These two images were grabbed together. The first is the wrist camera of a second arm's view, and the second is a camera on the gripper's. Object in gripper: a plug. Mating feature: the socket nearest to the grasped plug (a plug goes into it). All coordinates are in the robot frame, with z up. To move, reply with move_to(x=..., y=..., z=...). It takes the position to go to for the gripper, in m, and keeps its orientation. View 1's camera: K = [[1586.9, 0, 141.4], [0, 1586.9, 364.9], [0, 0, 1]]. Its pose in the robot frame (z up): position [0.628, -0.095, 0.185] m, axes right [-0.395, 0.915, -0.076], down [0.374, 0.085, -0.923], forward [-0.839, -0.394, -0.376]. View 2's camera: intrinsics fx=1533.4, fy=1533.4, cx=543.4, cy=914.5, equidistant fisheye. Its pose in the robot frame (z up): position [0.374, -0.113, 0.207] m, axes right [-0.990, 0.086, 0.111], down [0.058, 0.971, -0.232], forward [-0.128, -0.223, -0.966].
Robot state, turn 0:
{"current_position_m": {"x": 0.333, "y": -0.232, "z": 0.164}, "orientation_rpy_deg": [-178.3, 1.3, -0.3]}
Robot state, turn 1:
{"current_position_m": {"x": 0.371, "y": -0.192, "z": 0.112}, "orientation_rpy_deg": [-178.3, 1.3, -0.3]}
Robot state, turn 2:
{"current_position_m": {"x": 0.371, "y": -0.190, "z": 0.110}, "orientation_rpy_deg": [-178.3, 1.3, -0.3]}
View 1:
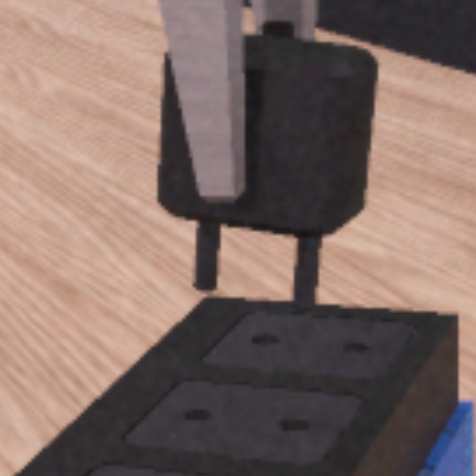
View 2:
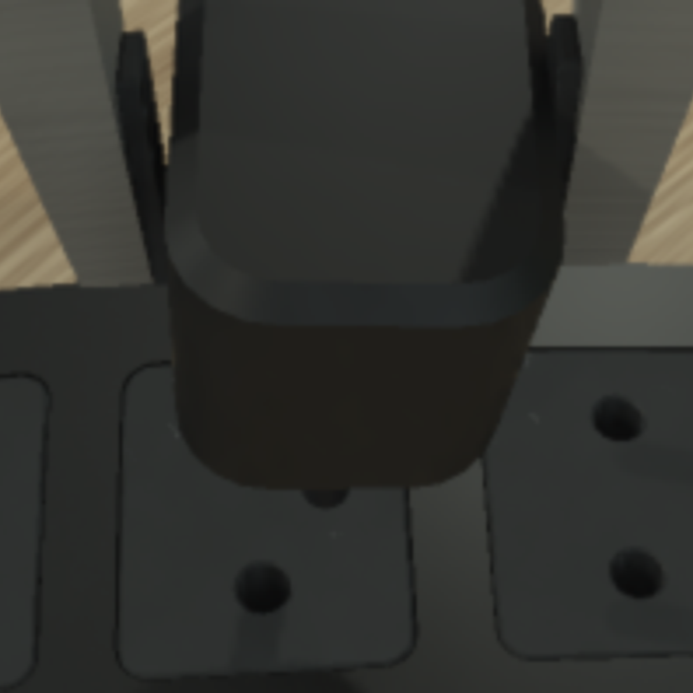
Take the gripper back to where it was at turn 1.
move_to(x=0.371, y=-0.192, z=0.112)
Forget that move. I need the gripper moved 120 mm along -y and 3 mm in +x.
move_to(x=0.374, y=-0.310, z=0.110)
